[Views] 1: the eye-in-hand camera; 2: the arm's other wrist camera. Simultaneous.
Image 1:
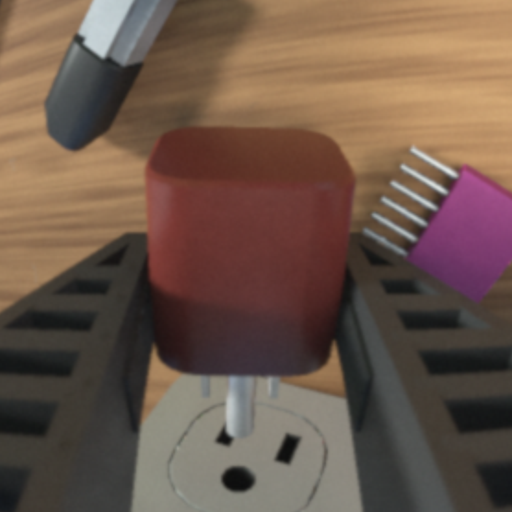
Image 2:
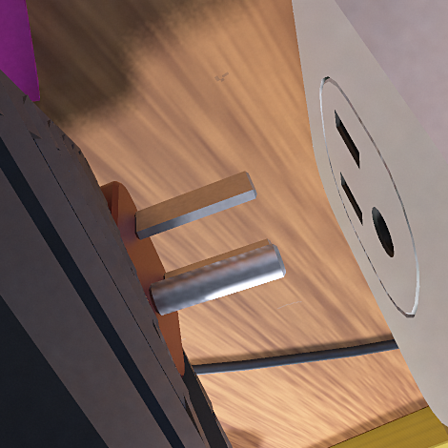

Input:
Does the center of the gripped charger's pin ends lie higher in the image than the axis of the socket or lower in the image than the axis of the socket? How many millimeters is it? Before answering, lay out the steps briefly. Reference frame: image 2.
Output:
Leading end at (271, 236), socket at (364, 197)
Gap along the axis ≈ 12.4 mm
Pushed straight in, it lands at (362, 205)
Its miss has a component of 7.0 px down in the image
Scale that way ≈ 7.48 px/mm
Offset = 7.0 / 7.48 = 0.9 mm
Answer: 0.9 mm lower

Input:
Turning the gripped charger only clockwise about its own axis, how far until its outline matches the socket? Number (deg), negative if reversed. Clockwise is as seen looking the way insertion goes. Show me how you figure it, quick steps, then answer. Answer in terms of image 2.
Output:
Across its leading end, its midline runs from (258, 195) to (283, 274)
Matched to the socket, that would run from (263, 207) to (278, 261)
So it's rolled about 22° counterclockwise
Answer: 22

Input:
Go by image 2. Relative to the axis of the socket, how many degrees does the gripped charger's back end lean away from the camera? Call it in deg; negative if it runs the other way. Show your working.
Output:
If it were straight, the gripped charger would be seen about 88° from end-on
It's seen about 88° from end-on
Its back end leans 88 - 88 = 0°
Answer: 0

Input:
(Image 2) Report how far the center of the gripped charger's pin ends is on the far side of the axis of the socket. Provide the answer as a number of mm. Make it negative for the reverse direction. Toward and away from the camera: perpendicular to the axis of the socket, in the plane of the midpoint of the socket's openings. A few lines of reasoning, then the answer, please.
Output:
Image 2: leading end at (271, 236), socket at (364, 197)
Image 1: leading end at (239, 406), socket at (249, 457)
Let g be the gap along the axis, d the offset away from image 2's camera, and s the offset downward in image 2
s ≈ 0.9 mm
In image 2 it looks 12.7 mm out along the axis: 0.98 g + 0.19 d = 12.7
In image 1 it looks -2.4 mm across the axis (right is positive): -0.61 d - 0.79 s = -2.4
Solving: g = 12.4 mm, d = 2.8 mm
Answer: 2.8
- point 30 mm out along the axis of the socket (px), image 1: (257, 337)
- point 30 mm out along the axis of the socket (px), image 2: (150, 270)
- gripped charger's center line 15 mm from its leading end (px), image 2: (171, 270)
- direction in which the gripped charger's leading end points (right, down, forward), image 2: [0.91, -0.32, -0.27]
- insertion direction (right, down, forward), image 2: [0.91, -0.32, -0.27]
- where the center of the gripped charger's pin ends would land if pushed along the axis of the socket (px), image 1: (237, 450)

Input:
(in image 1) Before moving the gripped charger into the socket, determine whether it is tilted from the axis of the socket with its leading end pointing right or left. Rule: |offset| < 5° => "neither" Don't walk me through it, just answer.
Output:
neither
